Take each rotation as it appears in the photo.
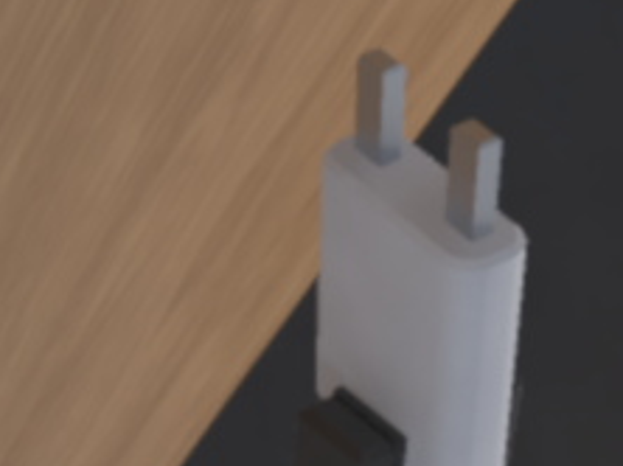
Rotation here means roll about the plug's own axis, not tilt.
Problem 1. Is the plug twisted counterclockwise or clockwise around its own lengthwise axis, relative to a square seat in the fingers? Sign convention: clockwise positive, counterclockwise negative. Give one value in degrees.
+5
